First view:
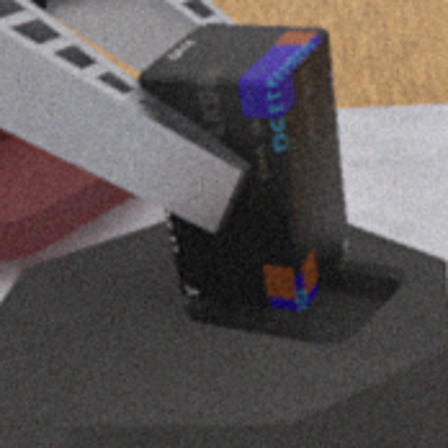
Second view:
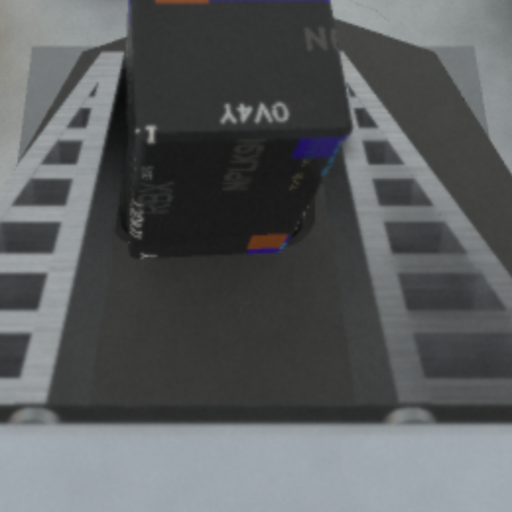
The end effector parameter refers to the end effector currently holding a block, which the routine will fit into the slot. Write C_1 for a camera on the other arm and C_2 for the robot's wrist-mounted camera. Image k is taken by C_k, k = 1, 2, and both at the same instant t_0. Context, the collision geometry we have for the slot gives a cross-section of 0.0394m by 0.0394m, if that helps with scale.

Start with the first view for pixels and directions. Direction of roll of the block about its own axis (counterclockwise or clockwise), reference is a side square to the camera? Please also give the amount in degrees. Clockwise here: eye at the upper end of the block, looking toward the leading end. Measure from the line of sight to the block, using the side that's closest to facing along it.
Clockwise, 27.3°
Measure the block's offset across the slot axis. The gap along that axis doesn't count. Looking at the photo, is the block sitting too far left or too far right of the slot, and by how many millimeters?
Too far left, 6.9 mm
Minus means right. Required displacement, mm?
-6.9 mm
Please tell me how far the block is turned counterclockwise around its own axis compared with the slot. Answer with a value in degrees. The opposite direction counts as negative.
5.1
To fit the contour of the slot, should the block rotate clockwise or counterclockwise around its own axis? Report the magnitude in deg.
Clockwise, 5.1°
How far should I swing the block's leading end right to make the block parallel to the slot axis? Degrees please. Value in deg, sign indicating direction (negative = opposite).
-3.1
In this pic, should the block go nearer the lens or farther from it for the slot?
Nearer
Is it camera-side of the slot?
No.
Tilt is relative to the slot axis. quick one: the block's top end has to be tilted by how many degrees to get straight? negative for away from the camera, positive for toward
-6.2°
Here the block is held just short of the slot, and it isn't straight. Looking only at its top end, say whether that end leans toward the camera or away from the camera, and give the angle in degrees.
Toward the camera, 6.2°
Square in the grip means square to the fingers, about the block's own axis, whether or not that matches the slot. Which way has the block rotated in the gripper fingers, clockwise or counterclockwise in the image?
Counterclockwise
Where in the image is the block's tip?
x=268, y=272
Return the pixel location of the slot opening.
x=298, y=293
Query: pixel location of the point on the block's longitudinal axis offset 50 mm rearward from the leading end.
x=238, y=71
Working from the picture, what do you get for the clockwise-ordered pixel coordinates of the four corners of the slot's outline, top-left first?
x=183, y=315, x=266, y=250, x=408, y=272, x=337, y=343
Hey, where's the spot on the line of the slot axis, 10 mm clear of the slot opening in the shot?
x=296, y=254
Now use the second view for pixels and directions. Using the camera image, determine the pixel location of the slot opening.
x=212, y=151
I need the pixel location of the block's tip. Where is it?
x=202, y=184
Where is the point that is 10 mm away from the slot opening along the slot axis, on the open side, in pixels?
x=211, y=131
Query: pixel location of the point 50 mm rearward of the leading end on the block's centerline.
x=233, y=59
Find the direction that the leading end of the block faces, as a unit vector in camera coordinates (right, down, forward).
[-0.12, 0.46, 0.88]
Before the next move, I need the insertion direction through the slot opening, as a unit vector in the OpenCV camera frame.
[0.00, 0.46, 0.89]
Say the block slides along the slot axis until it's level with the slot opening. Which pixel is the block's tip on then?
x=202, y=190
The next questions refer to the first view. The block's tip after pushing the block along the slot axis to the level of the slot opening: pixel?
x=269, y=284
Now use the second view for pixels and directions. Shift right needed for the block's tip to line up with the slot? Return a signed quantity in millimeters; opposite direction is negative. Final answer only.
2.5
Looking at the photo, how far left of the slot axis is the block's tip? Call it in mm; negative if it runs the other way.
2.5
